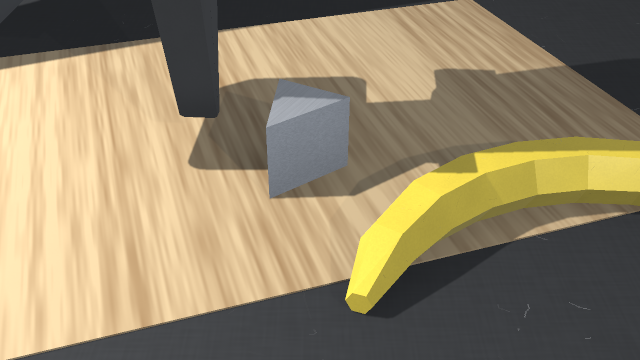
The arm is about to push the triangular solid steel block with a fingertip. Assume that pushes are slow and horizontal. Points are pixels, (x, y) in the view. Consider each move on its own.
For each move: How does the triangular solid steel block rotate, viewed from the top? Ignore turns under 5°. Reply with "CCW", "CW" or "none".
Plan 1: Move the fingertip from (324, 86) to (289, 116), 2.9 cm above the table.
CCW
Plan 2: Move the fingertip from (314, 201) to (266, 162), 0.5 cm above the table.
CW
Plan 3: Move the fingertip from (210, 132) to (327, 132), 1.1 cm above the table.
CW
